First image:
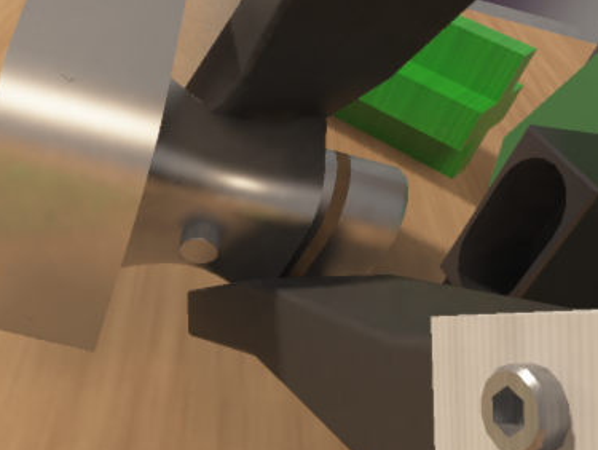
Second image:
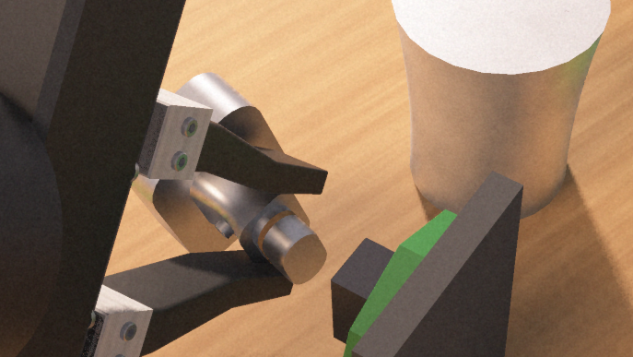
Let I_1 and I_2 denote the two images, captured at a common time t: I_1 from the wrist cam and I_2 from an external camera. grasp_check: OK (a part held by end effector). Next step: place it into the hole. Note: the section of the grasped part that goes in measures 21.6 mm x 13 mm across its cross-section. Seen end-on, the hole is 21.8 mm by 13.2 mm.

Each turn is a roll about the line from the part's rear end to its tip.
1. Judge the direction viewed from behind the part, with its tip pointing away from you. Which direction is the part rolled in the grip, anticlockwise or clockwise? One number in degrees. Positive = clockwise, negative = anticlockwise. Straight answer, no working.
-31
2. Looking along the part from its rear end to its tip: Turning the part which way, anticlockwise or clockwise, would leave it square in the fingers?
clockwise
